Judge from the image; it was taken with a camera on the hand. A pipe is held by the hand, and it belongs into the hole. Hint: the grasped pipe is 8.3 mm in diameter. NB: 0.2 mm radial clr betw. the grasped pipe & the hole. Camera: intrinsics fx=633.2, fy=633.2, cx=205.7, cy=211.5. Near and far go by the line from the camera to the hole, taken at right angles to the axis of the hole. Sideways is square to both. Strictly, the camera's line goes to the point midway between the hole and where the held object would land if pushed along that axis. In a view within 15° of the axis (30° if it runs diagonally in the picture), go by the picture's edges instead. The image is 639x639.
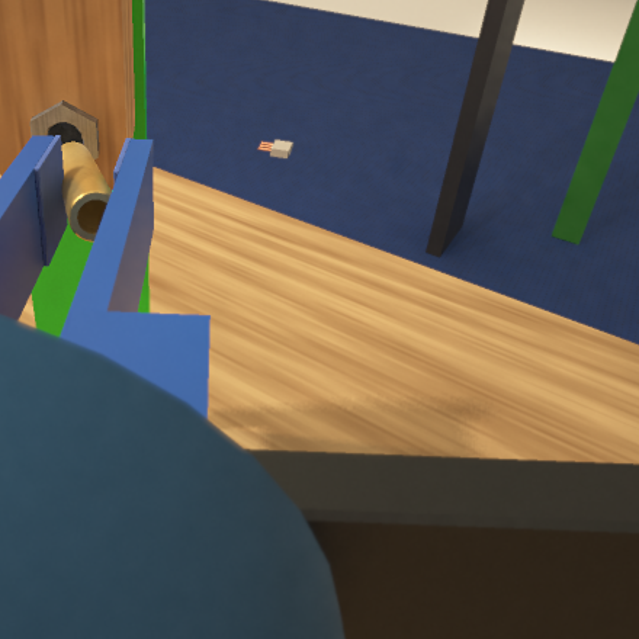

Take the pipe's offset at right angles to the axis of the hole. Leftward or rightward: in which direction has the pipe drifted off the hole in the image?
Rightward
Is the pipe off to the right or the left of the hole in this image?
The right
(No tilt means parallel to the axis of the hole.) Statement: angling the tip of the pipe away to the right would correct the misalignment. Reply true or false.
true
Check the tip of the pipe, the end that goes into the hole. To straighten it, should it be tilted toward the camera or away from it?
Toward the camera
